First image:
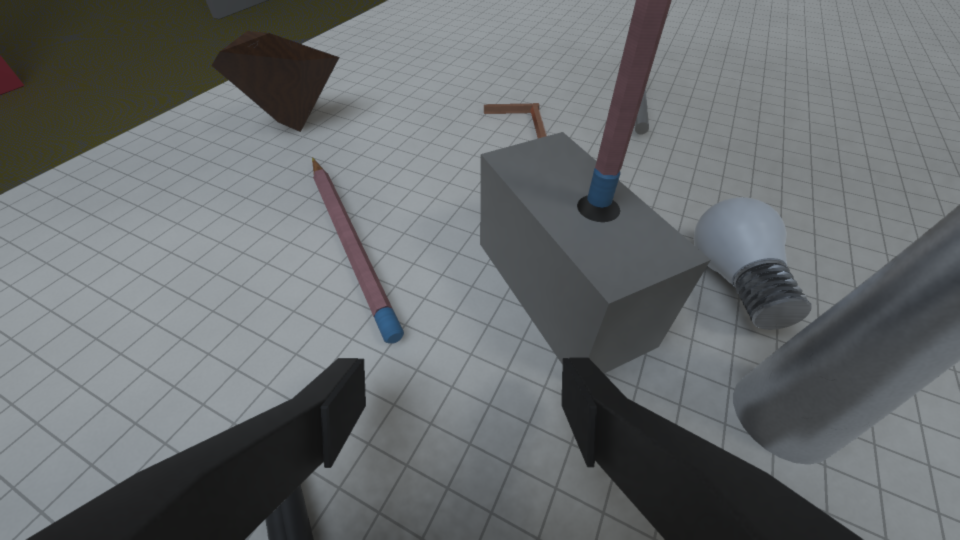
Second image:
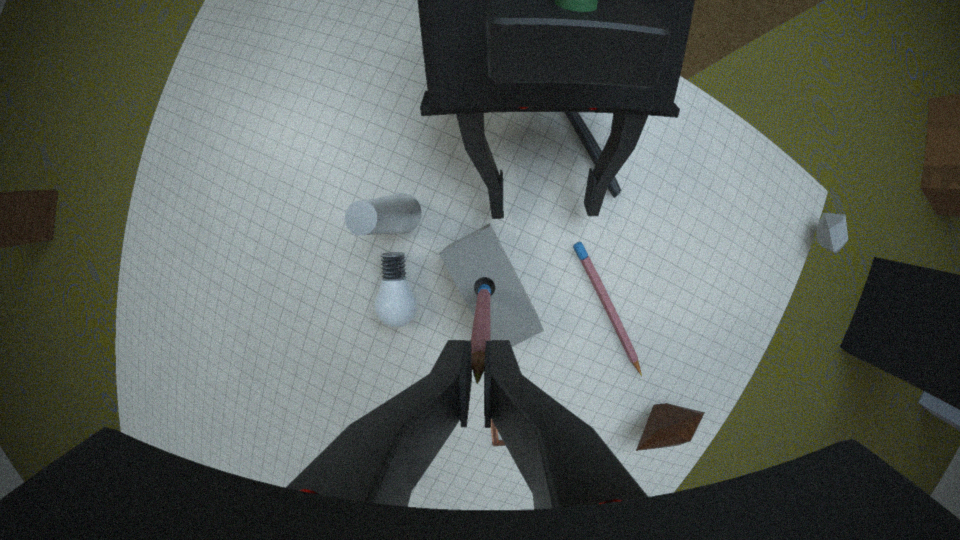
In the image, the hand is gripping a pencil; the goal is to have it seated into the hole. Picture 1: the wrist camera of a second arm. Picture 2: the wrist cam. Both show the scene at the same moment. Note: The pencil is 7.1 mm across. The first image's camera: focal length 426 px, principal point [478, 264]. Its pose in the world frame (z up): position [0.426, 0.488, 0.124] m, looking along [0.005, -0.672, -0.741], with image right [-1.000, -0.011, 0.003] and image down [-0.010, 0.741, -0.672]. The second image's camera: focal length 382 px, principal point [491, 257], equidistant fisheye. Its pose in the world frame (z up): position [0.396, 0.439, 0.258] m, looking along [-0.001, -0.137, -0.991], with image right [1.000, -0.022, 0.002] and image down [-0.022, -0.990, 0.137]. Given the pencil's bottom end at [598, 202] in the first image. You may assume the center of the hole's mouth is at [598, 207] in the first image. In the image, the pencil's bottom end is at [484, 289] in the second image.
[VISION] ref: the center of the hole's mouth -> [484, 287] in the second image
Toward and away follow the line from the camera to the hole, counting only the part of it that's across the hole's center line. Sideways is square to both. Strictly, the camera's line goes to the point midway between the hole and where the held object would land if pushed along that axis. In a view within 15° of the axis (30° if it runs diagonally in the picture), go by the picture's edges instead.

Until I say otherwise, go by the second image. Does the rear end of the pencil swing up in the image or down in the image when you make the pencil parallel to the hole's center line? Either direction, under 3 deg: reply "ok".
ok
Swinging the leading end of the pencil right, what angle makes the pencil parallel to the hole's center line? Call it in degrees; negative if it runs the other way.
0
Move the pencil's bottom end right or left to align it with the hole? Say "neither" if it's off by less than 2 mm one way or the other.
neither
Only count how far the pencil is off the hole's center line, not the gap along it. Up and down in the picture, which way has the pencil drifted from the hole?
Down
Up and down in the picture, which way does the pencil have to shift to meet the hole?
Up
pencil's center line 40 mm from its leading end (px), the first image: [637, 61]
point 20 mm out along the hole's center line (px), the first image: [614, 148]
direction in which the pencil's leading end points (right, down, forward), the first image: [0.00, 0.67, 0.74]
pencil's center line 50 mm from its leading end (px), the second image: [482, 314]
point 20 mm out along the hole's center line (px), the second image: [483, 295]
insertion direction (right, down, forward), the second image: [0.00, -0.14, 0.99]
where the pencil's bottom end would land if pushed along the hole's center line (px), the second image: [484, 289]
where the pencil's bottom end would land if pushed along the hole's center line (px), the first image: [597, 205]
